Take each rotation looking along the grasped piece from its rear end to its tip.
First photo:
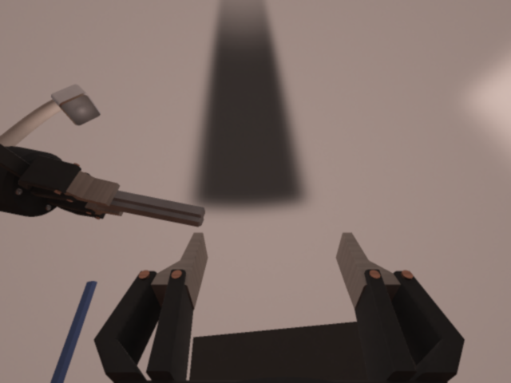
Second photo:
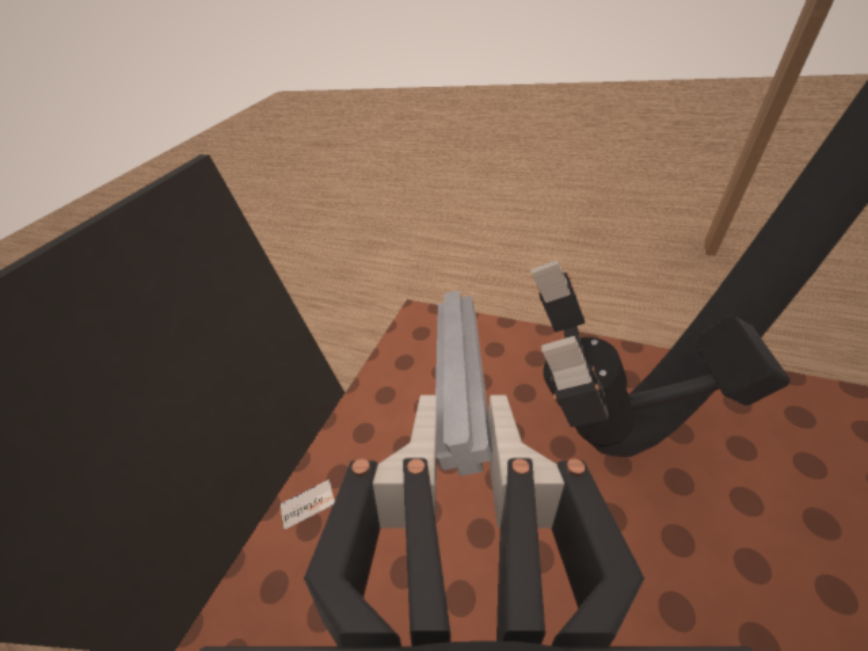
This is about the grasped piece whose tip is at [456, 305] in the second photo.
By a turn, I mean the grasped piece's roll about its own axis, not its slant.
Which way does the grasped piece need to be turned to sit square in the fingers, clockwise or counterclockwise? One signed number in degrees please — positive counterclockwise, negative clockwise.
-17.3
